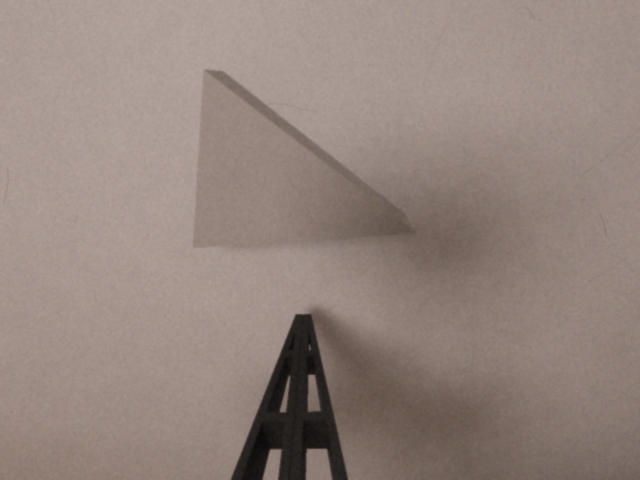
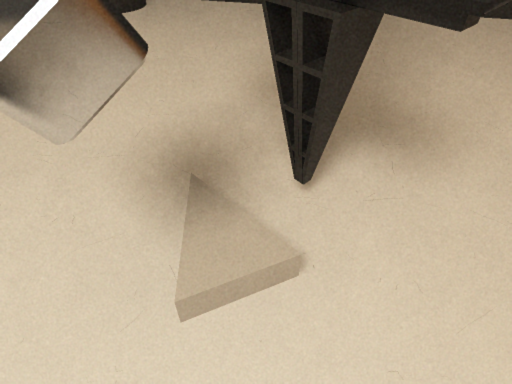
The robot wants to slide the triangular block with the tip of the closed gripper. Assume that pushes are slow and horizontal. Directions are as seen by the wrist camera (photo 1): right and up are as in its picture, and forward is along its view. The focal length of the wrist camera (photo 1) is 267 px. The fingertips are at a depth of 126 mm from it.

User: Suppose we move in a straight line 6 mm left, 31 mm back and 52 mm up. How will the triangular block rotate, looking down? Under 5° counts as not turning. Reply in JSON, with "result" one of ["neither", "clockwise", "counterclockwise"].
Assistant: {"result": "neither"}
